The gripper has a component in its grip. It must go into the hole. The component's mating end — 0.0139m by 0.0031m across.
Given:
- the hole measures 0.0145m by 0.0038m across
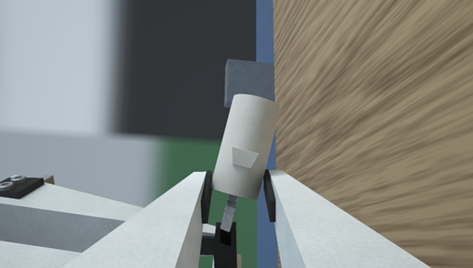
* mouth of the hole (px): [225, 234]
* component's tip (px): [225, 227]
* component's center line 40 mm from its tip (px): [255, 109]
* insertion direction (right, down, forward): [0.02, 0.97, 0.23]
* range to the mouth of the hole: 12.7 cm
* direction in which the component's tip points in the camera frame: [-0.25, 0.96, -0.09]
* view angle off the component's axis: 81 degrees
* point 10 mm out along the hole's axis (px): [224, 206]
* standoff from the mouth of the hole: 2.6 mm
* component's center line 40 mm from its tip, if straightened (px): [221, 105]
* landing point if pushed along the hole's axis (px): [225, 234]

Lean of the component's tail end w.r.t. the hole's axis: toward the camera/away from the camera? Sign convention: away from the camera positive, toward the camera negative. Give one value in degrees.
18
